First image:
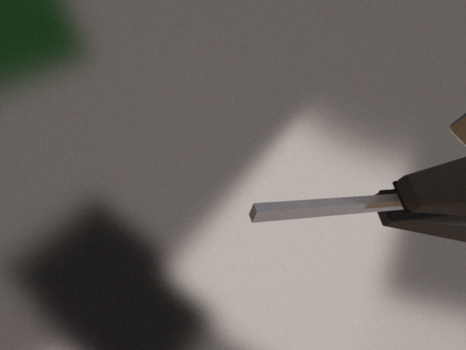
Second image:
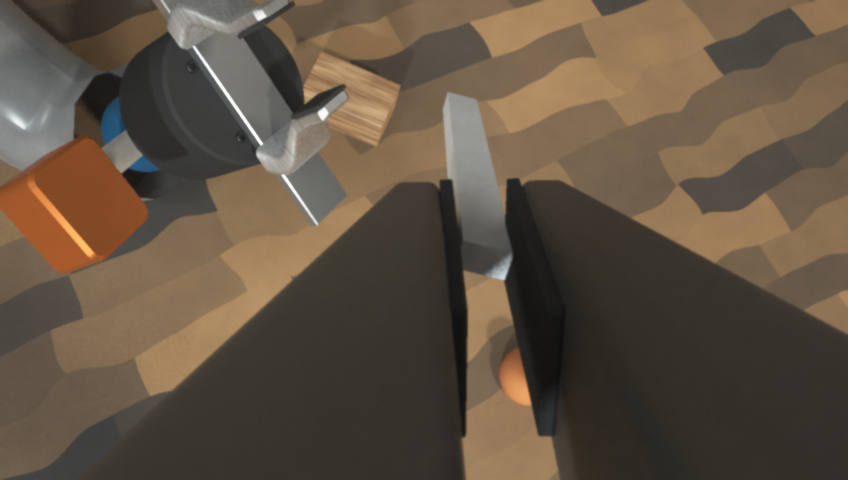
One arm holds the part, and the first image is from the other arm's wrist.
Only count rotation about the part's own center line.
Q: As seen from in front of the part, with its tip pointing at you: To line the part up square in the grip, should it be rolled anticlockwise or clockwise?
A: clockwise
